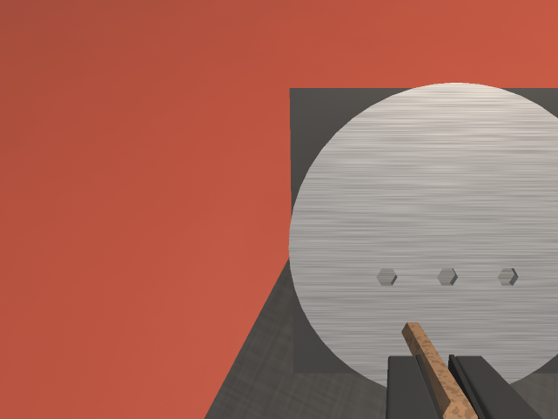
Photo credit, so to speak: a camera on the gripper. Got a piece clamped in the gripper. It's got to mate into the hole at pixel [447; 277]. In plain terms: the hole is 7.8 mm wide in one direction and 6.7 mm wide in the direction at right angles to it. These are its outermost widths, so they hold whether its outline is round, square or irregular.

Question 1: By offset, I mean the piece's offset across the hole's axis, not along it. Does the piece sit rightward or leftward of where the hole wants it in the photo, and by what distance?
Leftward, 16.2 mm
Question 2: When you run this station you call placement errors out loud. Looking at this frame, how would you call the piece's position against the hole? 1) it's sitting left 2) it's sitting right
1
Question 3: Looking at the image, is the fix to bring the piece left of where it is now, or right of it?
The fix is to bring it right.
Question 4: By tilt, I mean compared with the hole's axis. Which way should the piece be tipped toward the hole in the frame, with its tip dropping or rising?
rising
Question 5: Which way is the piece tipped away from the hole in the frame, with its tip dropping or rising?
dropping
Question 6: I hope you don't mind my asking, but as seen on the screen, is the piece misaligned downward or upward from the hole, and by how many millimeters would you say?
Downward, 12.3 mm
